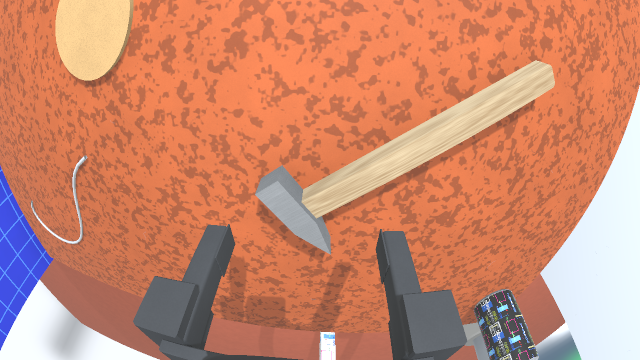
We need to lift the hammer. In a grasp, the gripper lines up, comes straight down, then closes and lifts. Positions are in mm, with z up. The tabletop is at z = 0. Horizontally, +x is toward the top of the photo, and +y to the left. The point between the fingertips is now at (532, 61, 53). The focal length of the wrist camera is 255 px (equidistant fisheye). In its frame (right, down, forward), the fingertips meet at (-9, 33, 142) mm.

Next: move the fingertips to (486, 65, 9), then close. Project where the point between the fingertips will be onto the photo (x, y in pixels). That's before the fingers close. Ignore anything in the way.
(305, 238)

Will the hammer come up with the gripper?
Yes.

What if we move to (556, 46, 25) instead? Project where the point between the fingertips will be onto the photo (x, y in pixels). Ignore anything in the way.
(331, 178)

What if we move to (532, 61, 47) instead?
(304, 231)

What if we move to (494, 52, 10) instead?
(320, 233)

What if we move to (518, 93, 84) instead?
(243, 294)

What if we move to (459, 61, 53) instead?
(308, 302)

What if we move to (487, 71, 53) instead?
(292, 282)

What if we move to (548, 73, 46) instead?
(282, 210)
